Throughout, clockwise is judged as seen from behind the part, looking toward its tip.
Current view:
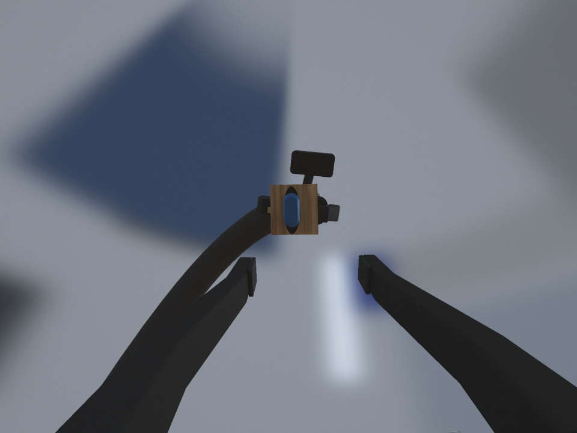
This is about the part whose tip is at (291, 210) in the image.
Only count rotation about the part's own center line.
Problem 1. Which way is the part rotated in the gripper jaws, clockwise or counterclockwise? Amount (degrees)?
9° clockwise
